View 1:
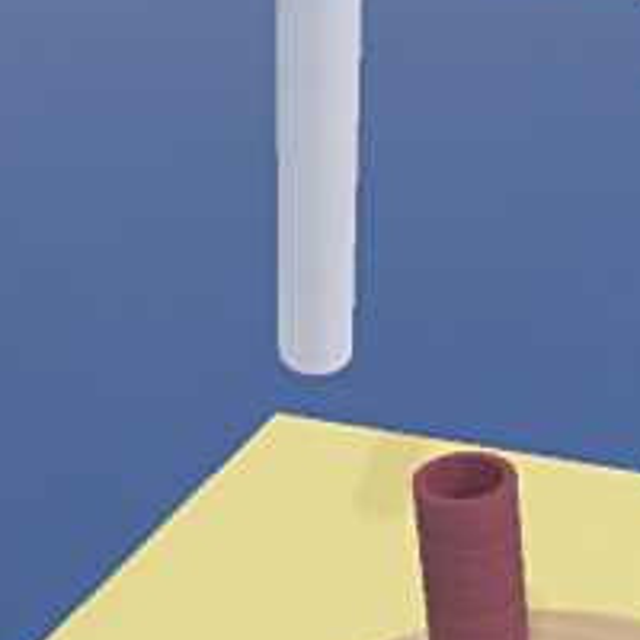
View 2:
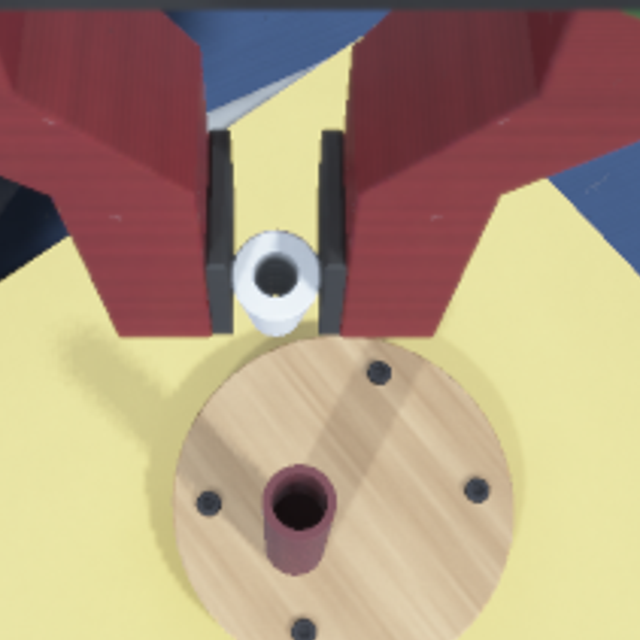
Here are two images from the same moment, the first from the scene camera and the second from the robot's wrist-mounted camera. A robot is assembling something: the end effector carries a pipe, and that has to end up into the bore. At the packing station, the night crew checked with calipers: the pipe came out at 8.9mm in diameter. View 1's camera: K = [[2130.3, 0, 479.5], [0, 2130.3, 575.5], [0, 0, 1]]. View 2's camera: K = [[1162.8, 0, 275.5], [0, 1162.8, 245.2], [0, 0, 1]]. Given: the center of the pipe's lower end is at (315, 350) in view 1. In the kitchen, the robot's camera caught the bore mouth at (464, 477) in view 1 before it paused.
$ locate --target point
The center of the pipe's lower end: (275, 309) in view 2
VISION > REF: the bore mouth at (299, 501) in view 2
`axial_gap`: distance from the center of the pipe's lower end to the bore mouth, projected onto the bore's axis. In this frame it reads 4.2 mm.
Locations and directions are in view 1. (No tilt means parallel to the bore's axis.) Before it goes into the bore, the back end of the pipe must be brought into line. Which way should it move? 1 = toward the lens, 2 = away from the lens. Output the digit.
2
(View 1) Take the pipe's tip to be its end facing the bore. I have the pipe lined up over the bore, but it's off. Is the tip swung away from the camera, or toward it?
Away from the camera.
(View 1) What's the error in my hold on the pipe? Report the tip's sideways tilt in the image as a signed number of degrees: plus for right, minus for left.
-6°
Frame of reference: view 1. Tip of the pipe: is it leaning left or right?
Left.
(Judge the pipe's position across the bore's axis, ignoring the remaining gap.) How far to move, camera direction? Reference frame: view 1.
27.4 mm toward the camera.
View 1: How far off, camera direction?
27.4 mm too far from the camera.
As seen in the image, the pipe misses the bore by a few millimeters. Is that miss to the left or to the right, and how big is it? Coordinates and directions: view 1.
To the left, 15.8 mm
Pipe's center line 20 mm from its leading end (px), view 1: (316, 221)
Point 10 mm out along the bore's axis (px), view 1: (457, 400)
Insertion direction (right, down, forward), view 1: [0.07, 0.83, 0.55]
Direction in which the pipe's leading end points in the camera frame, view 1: [-0.06, 0.67, 0.74]
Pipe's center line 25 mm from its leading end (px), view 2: (275, 302)
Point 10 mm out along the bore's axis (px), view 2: (300, 490)
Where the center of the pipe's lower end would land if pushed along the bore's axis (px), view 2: (275, 317)
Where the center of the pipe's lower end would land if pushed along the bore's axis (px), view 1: (319, 379)
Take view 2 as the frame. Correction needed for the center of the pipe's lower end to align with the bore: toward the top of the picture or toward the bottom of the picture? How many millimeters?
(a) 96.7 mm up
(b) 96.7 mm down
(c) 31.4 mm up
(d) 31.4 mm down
d
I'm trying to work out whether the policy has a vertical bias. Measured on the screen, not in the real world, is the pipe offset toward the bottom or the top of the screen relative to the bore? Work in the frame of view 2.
Top
